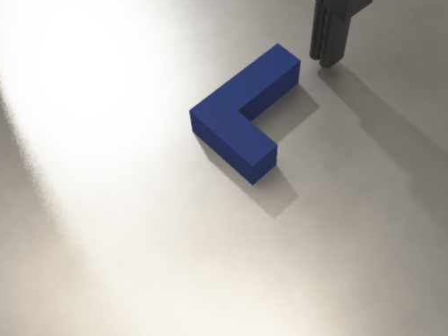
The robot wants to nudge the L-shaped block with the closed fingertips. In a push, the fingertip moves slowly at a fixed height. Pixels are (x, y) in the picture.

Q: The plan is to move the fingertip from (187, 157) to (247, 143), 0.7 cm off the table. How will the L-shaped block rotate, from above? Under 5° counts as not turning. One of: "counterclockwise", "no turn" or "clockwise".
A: counterclockwise
